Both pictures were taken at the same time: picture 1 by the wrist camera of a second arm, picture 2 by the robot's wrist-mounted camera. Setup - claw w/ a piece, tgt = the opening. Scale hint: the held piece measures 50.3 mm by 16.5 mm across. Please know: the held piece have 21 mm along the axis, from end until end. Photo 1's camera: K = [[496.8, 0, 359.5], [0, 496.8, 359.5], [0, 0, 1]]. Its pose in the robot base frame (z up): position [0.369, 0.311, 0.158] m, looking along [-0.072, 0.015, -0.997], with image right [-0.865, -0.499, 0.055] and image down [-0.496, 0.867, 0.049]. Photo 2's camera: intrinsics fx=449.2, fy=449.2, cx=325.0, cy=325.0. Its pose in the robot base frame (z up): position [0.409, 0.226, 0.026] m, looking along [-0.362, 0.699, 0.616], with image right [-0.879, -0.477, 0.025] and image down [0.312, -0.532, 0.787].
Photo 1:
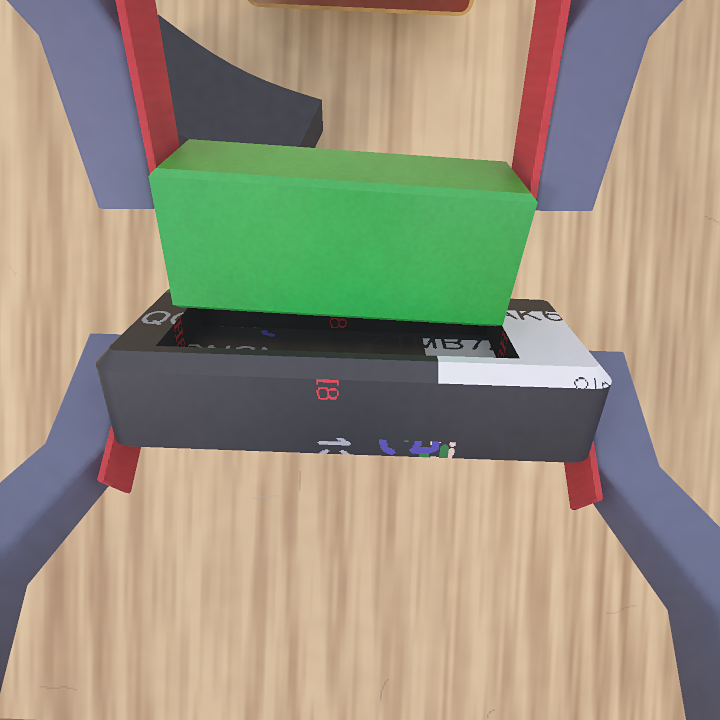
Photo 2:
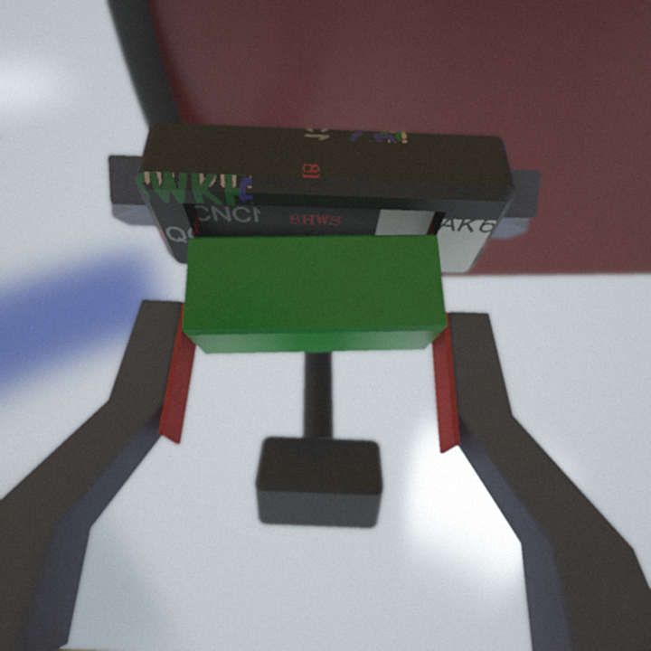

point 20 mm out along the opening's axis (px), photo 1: [342, 201]
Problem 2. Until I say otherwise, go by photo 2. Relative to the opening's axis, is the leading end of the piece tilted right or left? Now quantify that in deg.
left, 2°
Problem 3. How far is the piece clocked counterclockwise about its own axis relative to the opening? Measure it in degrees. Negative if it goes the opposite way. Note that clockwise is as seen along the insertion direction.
1
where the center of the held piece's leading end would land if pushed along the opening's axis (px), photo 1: [341, 319]
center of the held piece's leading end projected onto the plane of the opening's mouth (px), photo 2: [314, 234]
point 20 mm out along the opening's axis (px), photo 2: [312, 316]
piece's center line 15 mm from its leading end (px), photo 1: [345, 204]
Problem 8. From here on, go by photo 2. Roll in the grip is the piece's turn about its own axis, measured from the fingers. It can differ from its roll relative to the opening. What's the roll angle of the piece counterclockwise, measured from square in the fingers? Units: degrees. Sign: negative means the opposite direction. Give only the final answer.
0
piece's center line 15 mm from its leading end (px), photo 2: [315, 317]
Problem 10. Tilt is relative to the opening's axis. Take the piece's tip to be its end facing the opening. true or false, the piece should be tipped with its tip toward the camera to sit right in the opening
false
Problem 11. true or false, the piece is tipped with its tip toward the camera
true
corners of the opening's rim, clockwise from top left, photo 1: [198, 295], [491, 305], [520, 358], [155, 345]
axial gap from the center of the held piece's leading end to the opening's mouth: 5 mm
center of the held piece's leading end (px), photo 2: [314, 252]
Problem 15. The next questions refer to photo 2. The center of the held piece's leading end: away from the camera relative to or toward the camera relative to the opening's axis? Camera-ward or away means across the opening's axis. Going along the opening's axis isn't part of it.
toward
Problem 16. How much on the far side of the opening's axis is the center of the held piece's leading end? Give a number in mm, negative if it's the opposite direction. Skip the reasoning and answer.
-1
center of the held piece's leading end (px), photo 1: [341, 293]
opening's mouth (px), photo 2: [314, 238]
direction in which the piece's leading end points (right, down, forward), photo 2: [-0.03, -0.95, 0.30]
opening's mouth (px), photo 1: [341, 323]
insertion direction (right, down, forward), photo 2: [0.01, -0.90, 0.44]
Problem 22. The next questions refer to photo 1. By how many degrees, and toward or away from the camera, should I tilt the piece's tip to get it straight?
9 degrees, toward the camera.
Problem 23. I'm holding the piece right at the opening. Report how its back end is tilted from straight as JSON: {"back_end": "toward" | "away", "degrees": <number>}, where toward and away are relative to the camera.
{"back_end": "toward", "degrees": 9}
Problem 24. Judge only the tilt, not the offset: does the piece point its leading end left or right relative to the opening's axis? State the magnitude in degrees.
left, 2°
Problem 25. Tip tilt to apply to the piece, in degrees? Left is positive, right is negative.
-2°
